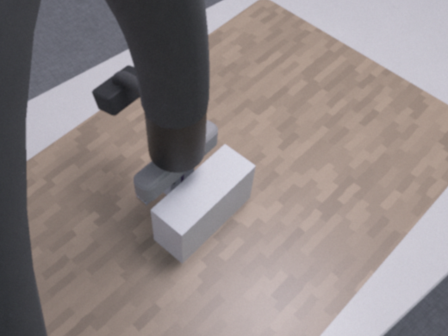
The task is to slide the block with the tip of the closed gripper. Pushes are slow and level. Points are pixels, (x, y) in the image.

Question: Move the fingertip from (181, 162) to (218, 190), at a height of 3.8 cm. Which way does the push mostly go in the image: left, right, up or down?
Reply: right

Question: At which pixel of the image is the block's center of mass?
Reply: (203, 203)

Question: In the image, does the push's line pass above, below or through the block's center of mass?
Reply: Above it

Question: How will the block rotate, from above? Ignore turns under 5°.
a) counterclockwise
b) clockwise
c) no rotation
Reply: b
